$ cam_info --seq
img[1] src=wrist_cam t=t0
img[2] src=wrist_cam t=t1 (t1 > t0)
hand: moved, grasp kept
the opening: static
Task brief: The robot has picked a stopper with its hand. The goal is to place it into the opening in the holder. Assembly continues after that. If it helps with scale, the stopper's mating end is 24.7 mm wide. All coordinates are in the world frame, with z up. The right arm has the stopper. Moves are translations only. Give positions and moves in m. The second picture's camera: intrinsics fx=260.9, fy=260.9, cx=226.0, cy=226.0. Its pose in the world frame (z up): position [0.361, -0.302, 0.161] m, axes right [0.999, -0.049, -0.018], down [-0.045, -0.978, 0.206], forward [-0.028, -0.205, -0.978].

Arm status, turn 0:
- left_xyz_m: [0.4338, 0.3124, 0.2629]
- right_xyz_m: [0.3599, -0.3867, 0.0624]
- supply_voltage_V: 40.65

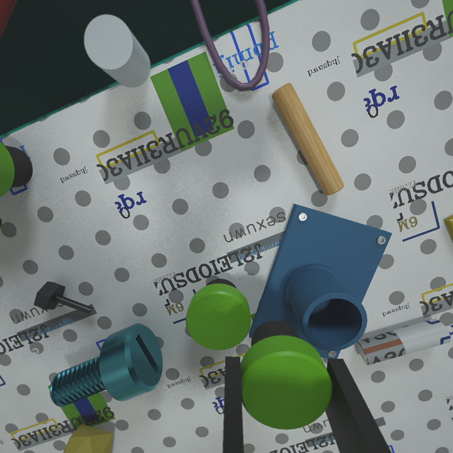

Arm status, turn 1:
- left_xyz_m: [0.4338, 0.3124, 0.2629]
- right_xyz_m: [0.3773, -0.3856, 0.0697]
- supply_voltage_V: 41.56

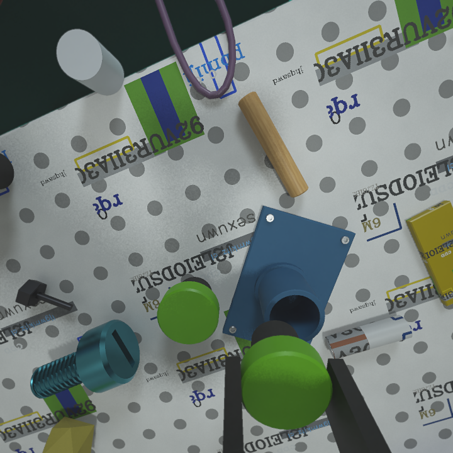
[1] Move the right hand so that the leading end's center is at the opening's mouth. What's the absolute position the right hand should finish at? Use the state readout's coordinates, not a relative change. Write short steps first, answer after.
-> Now at [0.3773, -0.3856, 0.0697]
Move by [0.0114, 0.0075, -0.0077]
x: 0.3773 + 0.0114 = 0.3887
y: -0.3856 + 0.0075 = -0.3781
z: 0.0697 - 0.0077 = 0.0620
=> [0.3887, -0.3781, 0.0620]
